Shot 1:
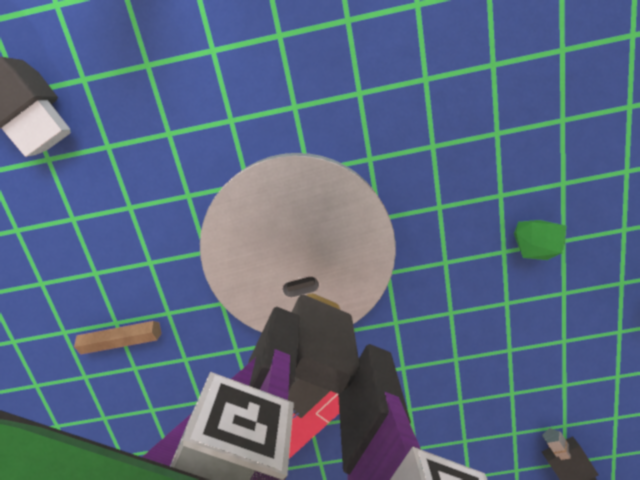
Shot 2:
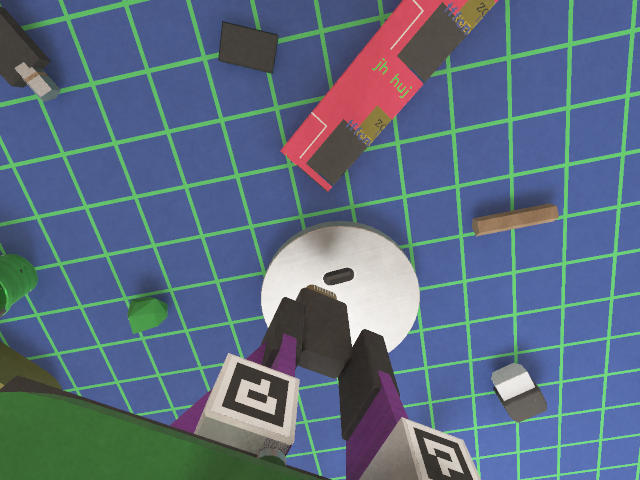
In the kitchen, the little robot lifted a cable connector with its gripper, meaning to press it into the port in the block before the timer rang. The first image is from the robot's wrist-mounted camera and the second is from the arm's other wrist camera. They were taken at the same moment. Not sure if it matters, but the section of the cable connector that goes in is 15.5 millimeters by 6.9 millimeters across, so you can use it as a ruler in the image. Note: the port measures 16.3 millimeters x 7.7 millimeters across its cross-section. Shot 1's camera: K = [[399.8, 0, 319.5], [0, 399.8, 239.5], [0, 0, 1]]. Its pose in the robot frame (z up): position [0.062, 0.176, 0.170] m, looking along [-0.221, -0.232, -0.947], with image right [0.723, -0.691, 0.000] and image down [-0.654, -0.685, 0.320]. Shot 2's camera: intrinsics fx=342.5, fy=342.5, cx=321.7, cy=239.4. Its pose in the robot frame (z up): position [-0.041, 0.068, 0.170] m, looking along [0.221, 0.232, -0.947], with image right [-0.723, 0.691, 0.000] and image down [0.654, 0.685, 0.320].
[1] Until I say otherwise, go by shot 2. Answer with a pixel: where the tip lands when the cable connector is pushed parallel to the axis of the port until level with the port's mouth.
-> (320, 277)

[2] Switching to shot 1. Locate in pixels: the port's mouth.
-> (300, 286)

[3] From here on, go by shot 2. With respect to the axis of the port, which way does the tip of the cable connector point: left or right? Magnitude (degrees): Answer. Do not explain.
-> 0°

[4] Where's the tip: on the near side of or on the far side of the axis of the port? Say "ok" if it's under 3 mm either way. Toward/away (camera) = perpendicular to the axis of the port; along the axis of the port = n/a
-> ok

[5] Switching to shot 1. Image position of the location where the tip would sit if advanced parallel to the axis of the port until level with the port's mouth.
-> (321, 285)

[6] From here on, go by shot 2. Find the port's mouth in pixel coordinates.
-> (338, 276)

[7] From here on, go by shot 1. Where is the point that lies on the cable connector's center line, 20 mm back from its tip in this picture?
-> (321, 330)

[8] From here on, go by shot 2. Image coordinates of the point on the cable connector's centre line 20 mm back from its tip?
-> (320, 319)

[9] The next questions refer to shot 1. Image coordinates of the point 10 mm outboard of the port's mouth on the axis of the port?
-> (299, 297)

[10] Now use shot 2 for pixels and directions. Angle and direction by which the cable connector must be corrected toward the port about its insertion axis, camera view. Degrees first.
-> 40° counterclockwise

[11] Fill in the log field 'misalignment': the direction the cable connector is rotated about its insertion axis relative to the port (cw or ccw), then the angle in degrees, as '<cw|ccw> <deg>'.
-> cw 40

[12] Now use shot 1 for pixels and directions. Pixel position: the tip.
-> (321, 305)

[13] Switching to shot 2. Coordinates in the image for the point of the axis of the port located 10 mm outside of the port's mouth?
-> (339, 285)

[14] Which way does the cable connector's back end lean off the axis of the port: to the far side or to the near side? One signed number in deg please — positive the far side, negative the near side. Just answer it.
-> 3

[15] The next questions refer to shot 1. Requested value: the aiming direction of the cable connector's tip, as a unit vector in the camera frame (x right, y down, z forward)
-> [0.00, -0.28, 0.96]

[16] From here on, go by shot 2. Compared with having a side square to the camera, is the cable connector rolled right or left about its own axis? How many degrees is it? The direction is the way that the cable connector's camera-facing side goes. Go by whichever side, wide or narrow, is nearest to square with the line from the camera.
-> 24° right

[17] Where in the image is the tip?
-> (320, 294)

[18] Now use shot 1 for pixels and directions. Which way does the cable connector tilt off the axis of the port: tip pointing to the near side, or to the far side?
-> Far side
